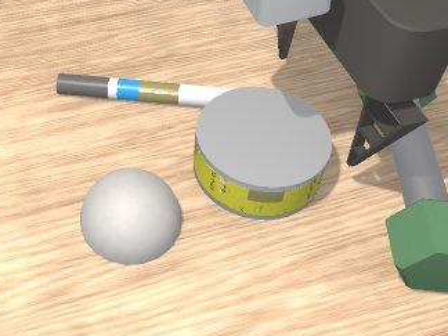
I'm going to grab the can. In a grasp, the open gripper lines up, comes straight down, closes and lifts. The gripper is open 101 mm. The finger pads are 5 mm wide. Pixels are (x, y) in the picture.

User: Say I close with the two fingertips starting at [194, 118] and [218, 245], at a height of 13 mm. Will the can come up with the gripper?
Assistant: No
